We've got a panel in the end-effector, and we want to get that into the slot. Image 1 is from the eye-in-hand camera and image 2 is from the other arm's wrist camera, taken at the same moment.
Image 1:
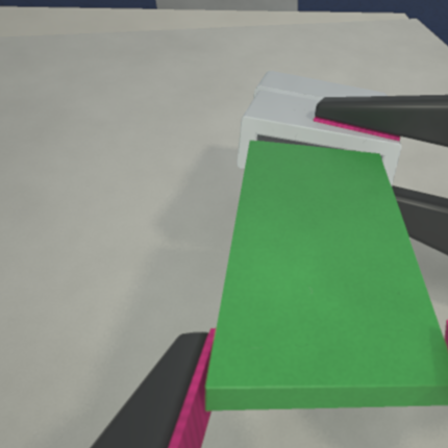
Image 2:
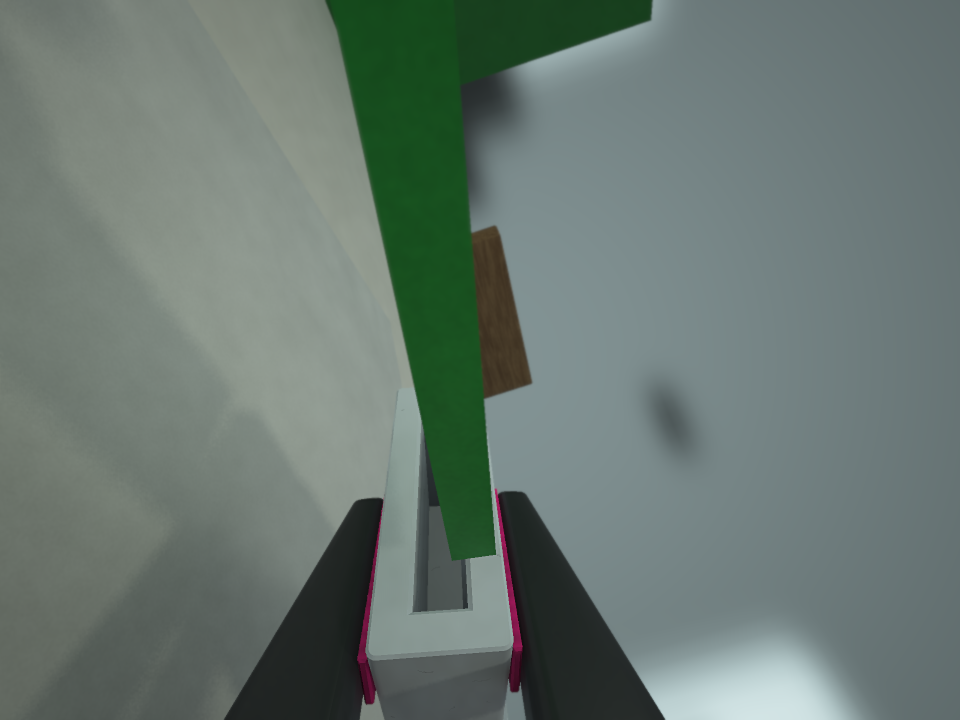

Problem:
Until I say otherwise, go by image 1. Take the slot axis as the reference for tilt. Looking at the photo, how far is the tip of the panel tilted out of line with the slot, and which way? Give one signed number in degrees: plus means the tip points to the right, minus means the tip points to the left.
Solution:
-5°
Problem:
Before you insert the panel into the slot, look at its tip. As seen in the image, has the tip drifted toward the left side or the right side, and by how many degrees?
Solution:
The left side, 5 degrees
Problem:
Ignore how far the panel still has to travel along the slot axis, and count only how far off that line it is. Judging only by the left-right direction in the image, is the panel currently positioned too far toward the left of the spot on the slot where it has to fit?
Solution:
Yes
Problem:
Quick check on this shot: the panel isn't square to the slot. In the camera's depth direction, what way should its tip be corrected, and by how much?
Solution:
Away from the camera, 5°
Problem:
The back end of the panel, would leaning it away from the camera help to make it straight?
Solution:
No
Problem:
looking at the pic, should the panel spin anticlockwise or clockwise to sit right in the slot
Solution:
clockwise
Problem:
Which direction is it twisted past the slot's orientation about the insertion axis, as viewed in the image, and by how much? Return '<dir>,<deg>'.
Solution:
counterclockwise,2
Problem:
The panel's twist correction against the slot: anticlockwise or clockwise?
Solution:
The twist correction is clockwise.
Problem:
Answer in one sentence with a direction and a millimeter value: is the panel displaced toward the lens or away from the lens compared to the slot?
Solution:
It is displaced 4.1 mm toward the lens.
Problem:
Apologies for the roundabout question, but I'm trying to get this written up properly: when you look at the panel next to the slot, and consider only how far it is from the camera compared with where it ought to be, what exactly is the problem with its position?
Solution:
It's too close to the camera
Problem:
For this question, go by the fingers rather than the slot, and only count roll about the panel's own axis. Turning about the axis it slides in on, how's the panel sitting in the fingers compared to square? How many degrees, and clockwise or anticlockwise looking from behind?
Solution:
9 degrees clockwise
